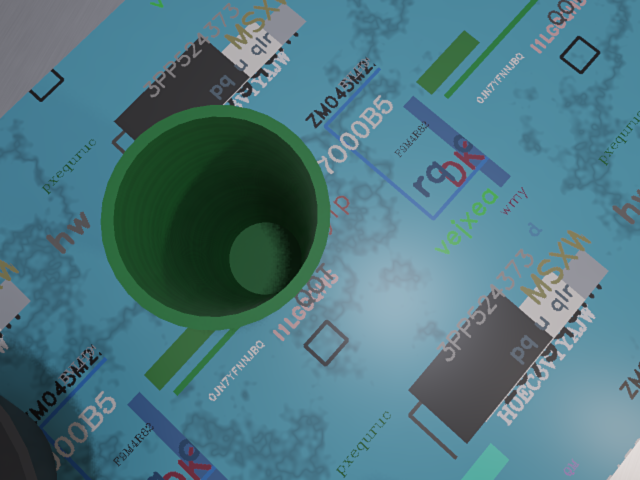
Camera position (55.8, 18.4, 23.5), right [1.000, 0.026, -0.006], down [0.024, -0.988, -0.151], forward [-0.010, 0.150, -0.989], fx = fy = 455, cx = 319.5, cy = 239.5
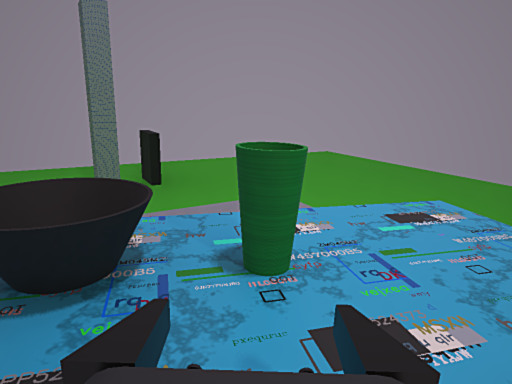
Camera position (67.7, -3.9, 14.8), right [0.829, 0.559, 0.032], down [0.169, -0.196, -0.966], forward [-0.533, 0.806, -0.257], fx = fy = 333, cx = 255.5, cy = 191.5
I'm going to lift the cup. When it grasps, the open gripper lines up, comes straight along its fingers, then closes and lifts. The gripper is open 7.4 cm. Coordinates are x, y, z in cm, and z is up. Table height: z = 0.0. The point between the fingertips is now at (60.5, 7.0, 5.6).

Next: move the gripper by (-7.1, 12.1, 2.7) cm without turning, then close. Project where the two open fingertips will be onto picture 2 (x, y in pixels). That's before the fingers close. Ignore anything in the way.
(221, 183) and (309, 186)

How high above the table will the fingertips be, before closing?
8.3 cm

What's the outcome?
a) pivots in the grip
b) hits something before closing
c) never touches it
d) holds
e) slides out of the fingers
e

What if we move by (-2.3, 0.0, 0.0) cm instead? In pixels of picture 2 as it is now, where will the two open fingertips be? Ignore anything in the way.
(136, 295) and (288, 300)

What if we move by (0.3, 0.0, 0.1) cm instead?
(174, 313) and (341, 319)

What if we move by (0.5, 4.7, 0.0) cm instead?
(241, 275) and (374, 280)

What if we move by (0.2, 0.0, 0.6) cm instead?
(171, 302) and (338, 308)

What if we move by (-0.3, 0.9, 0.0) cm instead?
(181, 301) and (336, 306)

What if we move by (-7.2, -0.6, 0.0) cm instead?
(71, 270) and (205, 275)

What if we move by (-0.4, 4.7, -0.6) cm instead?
(227, 279) and (355, 283)
